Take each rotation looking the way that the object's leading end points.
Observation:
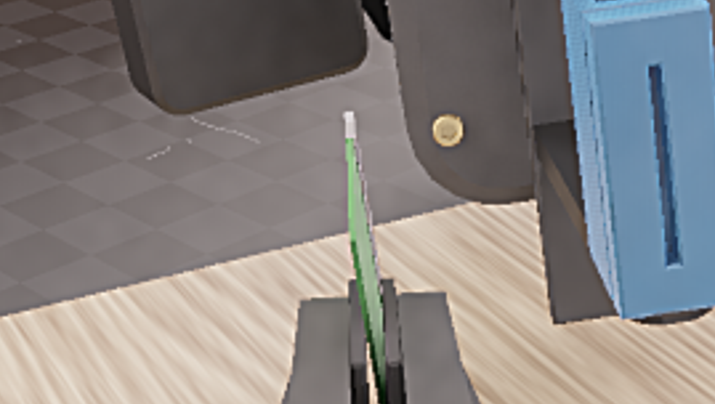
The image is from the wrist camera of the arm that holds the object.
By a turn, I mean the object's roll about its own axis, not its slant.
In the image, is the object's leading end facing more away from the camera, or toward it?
Away

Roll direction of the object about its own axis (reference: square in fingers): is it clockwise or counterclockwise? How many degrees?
6 degrees counterclockwise
